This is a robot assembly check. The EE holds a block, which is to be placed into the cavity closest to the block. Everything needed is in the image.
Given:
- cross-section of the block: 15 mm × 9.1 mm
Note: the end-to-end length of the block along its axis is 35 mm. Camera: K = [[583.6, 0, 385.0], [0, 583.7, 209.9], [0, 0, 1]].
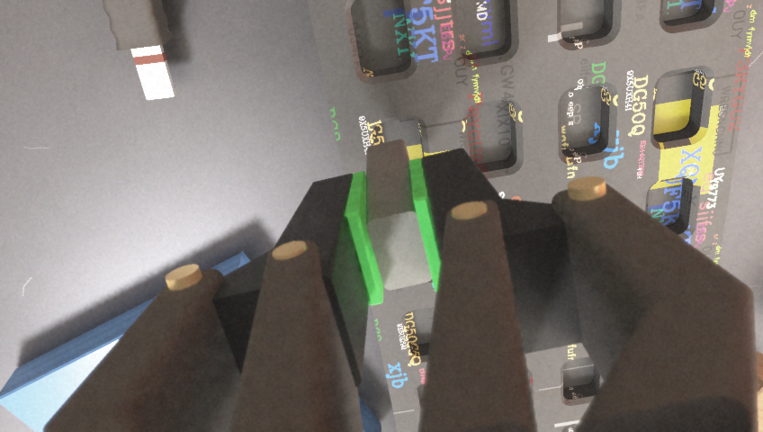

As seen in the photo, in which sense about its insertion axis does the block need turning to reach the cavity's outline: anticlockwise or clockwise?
clockwise
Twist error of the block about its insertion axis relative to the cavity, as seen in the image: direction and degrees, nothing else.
counterclockwise 5°
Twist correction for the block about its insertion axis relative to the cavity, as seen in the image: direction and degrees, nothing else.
clockwise 5°
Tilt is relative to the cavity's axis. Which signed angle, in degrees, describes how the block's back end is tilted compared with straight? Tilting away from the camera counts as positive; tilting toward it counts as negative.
-2°
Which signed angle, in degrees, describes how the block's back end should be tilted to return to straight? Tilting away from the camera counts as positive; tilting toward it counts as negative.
+2°
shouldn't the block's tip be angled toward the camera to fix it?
yes
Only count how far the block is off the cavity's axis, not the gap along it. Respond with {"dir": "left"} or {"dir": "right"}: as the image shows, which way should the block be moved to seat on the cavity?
{"dir": "right"}
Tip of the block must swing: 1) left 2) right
1
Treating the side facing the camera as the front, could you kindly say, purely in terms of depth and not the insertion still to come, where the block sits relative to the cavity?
In front of it
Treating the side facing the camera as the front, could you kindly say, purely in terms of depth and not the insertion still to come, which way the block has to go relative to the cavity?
Toward the back
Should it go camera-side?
No.
